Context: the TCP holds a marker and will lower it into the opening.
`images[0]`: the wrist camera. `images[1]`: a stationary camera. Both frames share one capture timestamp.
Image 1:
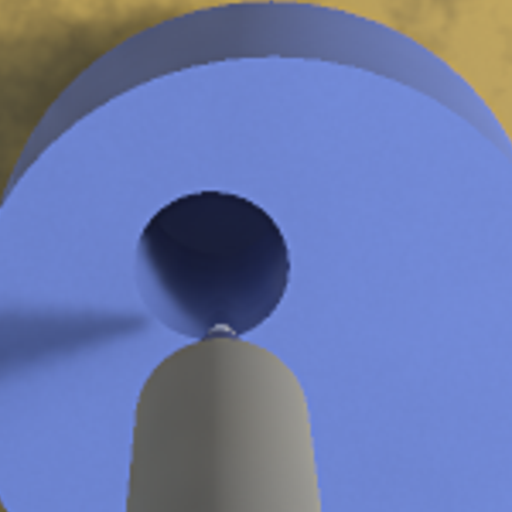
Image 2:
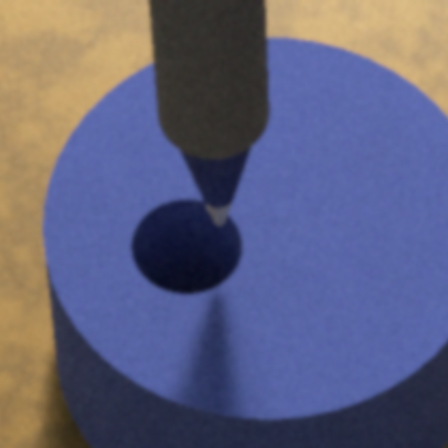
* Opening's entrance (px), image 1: (211, 266)
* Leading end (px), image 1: (220, 331)
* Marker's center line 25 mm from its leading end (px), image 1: (221, 410)
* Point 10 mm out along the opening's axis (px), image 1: (210, 294)
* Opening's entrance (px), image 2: (187, 246)
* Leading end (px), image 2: (219, 221)
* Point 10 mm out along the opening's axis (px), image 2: (185, 210)
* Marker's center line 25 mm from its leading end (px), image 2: (214, 124)
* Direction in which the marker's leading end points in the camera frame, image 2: [-0.02, 0.43, 0.90]
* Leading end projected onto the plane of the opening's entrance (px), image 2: (220, 247)
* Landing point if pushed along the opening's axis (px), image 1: (221, 310)
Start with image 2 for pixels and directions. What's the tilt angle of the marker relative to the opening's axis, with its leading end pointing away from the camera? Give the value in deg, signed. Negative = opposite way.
-1
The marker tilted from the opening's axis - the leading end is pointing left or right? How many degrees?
1 degree right
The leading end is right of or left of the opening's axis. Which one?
Right
